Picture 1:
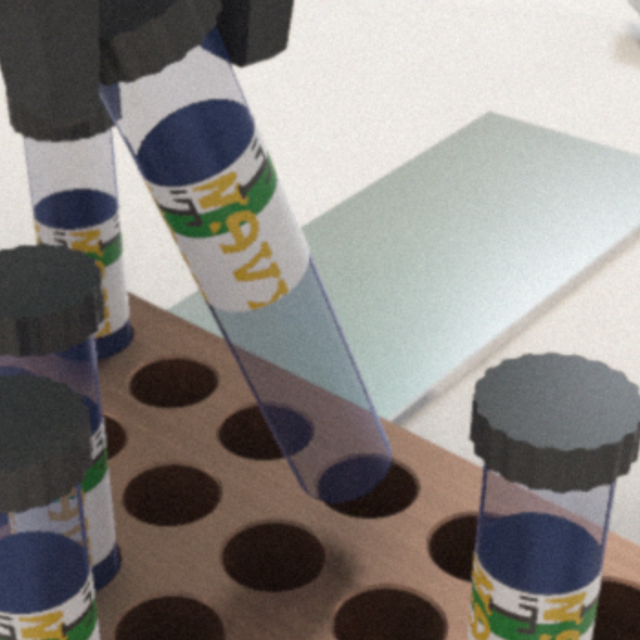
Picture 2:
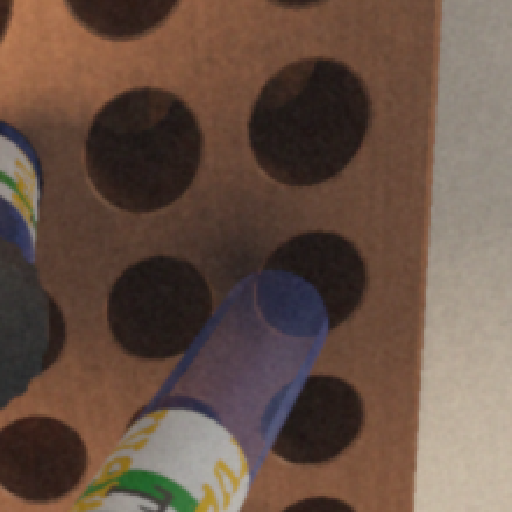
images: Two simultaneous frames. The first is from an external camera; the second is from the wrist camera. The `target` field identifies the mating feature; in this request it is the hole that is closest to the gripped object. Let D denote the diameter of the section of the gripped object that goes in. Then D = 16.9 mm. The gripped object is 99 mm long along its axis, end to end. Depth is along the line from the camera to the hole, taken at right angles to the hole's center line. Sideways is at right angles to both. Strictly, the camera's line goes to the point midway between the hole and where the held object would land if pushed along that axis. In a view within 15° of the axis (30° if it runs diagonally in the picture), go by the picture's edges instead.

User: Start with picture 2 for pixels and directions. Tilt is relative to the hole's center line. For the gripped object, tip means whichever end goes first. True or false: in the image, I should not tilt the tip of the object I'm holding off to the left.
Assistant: False
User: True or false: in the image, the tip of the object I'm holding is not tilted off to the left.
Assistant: True
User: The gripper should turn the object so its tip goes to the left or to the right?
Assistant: So the tip goes to the left.
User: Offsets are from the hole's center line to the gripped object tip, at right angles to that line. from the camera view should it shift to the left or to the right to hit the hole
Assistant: to the right
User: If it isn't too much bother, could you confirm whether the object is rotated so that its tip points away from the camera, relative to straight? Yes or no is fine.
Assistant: Yes
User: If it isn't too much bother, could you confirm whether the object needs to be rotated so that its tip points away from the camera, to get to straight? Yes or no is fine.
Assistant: No
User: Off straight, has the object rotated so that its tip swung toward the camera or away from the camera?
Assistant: Away from the camera
